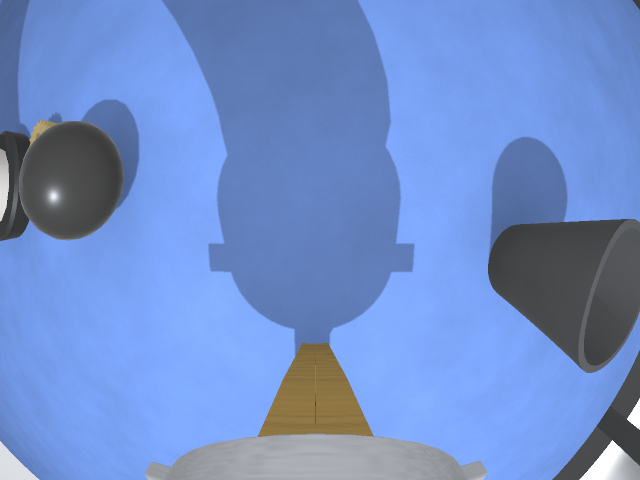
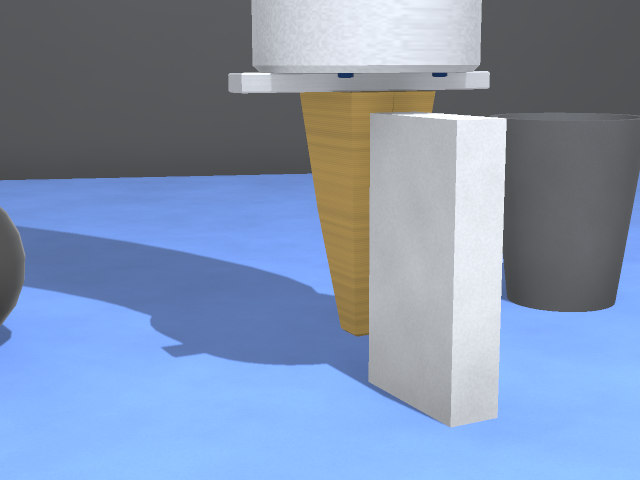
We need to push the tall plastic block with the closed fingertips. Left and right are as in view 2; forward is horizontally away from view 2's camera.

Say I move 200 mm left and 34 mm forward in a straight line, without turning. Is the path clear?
No.
